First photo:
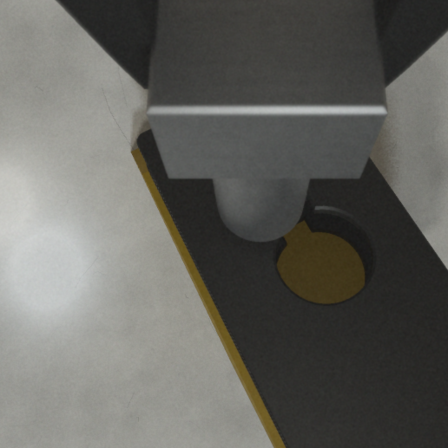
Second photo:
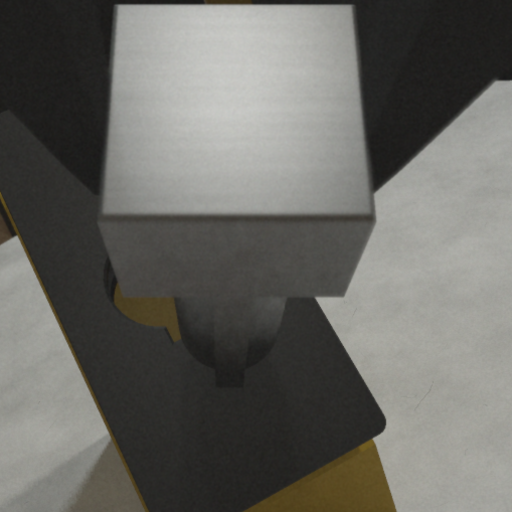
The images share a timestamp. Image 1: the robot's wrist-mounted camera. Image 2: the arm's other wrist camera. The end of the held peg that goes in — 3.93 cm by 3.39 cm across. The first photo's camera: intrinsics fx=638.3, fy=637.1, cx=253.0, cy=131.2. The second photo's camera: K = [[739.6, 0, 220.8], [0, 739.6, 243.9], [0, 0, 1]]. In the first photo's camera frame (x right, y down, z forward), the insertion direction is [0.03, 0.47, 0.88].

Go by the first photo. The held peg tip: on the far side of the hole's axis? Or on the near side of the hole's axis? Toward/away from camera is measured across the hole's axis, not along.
far side

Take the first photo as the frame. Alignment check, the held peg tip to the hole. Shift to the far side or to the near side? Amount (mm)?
18 mm to the near side

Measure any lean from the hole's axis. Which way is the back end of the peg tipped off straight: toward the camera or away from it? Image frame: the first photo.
The back end is tipped toward the camera.

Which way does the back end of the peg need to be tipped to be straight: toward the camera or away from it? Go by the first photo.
The back end needs to be tipped away from the camera.

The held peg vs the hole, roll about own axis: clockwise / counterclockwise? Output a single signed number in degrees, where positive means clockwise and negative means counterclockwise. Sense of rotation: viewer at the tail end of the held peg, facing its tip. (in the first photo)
+28

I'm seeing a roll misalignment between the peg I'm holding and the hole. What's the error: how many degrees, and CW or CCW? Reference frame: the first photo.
28° CW

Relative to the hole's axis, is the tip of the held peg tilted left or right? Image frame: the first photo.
left

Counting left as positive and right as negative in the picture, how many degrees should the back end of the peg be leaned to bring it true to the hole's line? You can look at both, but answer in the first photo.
2°
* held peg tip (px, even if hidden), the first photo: [260, 200]
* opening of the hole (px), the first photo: [324, 254]
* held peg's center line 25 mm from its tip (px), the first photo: [260, 177]
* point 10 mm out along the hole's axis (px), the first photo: [326, 245]
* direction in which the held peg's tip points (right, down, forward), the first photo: [0.00, 0.42, 0.91]
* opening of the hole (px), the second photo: [159, 274]
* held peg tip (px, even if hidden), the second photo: [229, 323]
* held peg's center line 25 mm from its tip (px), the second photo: [229, 296]
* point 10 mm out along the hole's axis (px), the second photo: [158, 264]
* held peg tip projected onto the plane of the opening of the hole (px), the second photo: [228, 328]
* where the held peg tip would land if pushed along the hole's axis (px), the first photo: [260, 207]
